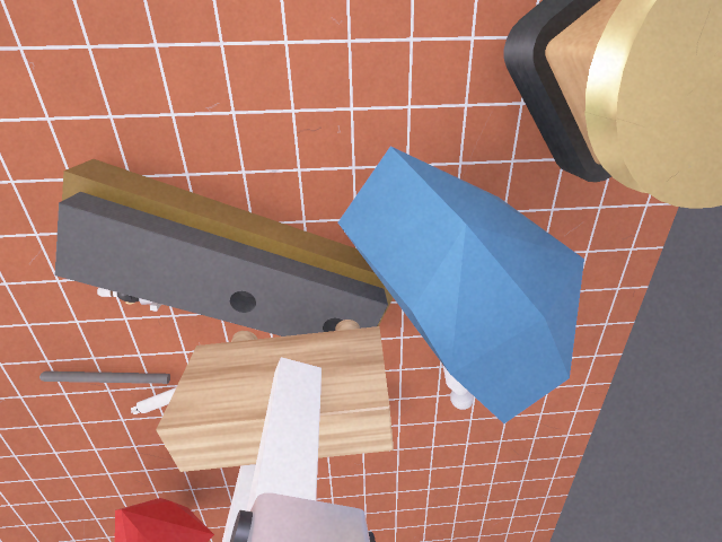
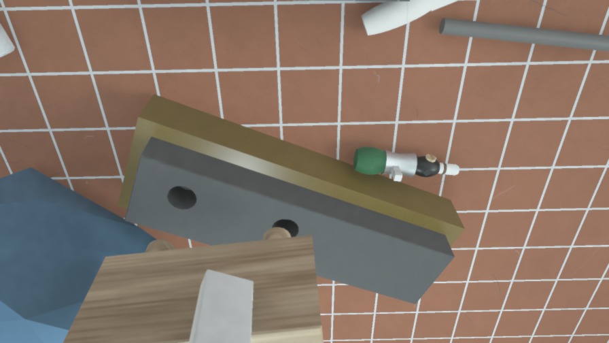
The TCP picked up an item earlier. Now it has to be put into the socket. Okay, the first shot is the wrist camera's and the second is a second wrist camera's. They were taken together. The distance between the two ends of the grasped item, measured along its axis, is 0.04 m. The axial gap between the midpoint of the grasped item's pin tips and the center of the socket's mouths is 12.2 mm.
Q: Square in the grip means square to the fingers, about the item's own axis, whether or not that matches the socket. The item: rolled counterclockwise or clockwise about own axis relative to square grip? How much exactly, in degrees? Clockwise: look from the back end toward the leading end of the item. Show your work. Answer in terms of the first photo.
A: Across its leading end, its midline runs from [234, 340] to [359, 327]
Square in the fingers, that would run from [233, 315] to [355, 350]
So it's rolled about 28° counterclockwise
Final answer: counterclockwise, 28°
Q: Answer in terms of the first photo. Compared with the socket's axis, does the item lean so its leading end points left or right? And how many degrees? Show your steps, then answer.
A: Leading end at [296, 333]
10 mm back along its center line: [293, 354]
If it were straight, that would be at [294, 353]
The difference has a component of 0.8 px left
At about 3.28 px/mm, that's 0.8 / 3.28 = 0.2 mm
Its back end leans asin(0.2 / 10) = 1° that way, so its leading end points right
Final answer: right, 1°
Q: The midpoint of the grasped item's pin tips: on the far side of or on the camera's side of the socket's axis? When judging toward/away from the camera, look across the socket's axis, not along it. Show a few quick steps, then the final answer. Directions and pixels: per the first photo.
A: The first photo: leading end at [296, 333], socket at [290, 315]
The second photo: leading end at [219, 243], socket at [234, 214]
Let g be the gap along the axis, d the offset away from the first photo's camera, and s the offset to the right in the first photo
s ≈ 3.0 mm
In the first photo it looks 5.6 mm out along the axis: 0.57 g + 0.82 d - 0.02 s = 5.6
In the second photo it looks 9.0 mm out along the axis: 0.63 g - 0.77 d + 0.02 s = 9.0
Solving: g = 12.2 mm, d = -1.6 mm
Final answer: camera's side
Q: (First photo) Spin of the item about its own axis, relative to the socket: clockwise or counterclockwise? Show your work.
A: Across its leading end, its midline runs from [234, 340] to [359, 327]
Matched to the socket, that would run from [233, 315] to [355, 350]
So it's rolled about 28° counterclockwise
Final answer: counterclockwise
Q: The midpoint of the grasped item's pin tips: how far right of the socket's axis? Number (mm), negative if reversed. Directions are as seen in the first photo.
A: 3.0
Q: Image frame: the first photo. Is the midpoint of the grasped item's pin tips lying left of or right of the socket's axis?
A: right
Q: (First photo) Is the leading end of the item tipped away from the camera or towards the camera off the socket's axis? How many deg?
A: towards, 3°
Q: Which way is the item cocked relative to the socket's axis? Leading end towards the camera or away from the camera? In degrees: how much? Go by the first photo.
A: towards, 3°
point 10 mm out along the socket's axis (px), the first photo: [287, 332]
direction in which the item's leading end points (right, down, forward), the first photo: [-0.04, -0.52, 0.85]
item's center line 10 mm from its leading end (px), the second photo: [215, 266]
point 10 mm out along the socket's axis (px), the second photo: [231, 235]
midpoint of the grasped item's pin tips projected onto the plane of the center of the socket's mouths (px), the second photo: [224, 216]
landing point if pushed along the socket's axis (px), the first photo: [299, 312]
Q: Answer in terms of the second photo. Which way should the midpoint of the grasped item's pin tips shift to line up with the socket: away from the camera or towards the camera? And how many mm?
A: towards, 1.7 mm
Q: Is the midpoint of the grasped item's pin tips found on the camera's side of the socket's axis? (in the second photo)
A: no
